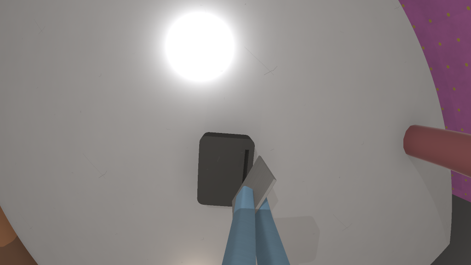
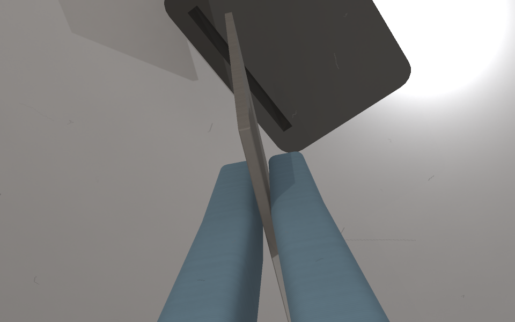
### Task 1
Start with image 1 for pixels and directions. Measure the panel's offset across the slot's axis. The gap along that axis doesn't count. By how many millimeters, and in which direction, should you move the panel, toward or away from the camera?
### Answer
1 mm away from the camera

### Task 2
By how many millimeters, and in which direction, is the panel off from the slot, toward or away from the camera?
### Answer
1 mm toward the camera

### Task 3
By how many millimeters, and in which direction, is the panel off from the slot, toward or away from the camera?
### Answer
1 mm toward the camera

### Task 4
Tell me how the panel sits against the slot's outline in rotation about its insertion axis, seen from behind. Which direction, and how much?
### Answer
Clockwise, 24 degrees
